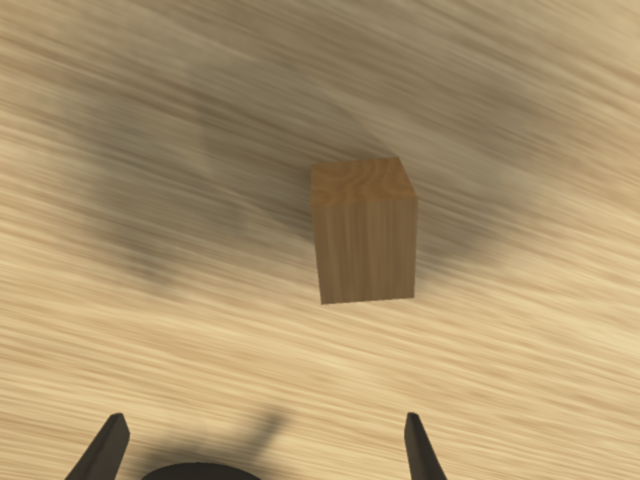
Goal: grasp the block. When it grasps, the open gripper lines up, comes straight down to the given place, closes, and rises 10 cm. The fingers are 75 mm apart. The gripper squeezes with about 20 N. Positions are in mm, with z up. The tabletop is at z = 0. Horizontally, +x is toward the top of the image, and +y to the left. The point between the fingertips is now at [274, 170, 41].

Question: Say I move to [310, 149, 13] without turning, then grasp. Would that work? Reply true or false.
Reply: true
